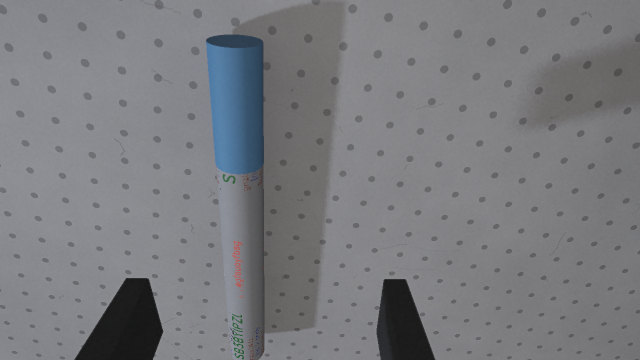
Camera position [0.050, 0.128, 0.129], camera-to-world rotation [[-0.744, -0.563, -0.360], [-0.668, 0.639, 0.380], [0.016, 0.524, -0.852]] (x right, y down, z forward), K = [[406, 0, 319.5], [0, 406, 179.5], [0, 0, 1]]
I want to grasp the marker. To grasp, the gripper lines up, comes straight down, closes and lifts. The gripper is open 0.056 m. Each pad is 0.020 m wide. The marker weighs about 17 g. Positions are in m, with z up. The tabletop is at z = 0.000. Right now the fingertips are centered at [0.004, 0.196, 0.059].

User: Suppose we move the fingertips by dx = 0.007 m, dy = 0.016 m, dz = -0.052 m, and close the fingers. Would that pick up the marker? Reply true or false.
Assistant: true

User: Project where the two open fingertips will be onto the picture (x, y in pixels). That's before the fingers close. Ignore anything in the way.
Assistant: [162, 208] and [314, 209]

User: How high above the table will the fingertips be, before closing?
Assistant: 0.006 m

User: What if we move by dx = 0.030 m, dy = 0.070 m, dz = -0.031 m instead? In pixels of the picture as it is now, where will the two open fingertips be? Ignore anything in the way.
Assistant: [10, 301] and [169, 302]
